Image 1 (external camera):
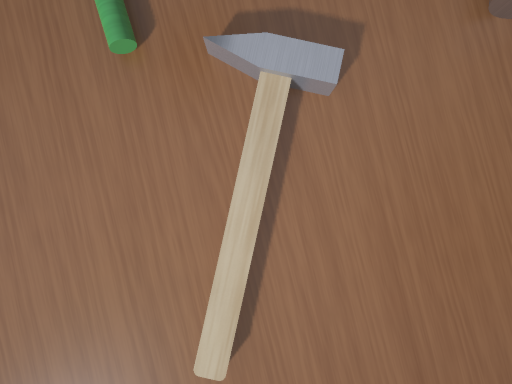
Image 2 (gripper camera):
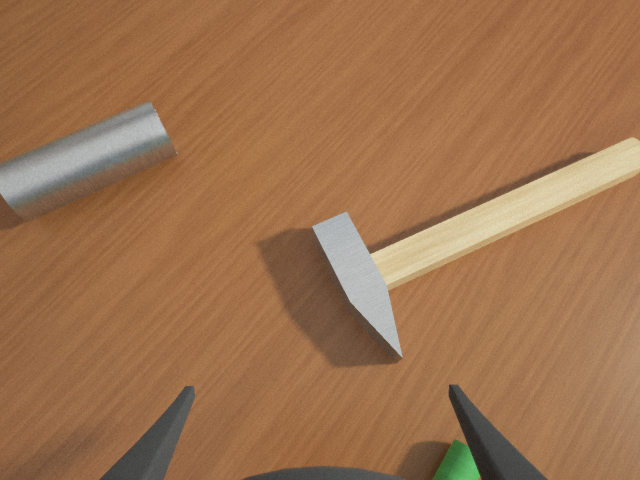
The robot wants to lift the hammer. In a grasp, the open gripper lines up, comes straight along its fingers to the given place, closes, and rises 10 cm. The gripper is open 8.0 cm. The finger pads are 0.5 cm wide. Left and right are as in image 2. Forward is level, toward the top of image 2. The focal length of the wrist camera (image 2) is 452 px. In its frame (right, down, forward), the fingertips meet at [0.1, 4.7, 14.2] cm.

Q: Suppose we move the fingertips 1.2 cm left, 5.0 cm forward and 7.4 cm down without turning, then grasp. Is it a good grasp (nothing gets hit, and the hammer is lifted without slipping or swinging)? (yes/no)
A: no

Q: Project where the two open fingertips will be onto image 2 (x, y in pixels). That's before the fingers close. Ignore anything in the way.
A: [220, 299] and [377, 298]

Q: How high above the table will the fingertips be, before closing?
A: 1.4 cm

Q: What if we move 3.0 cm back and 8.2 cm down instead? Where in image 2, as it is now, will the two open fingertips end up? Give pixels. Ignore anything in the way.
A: [234, 473] and [409, 472]

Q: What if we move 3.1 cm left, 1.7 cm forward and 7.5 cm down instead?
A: [174, 365] and [340, 364]

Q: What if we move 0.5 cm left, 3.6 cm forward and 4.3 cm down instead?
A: [218, 310] and [402, 309]

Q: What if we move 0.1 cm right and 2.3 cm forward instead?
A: [203, 320] and [442, 318]

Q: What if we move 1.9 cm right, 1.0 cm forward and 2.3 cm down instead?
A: [263, 367] and [480, 365]

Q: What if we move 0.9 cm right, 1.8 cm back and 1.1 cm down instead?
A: [225, 454] and [474, 452]

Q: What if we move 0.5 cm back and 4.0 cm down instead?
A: [219, 412] and [423, 410]
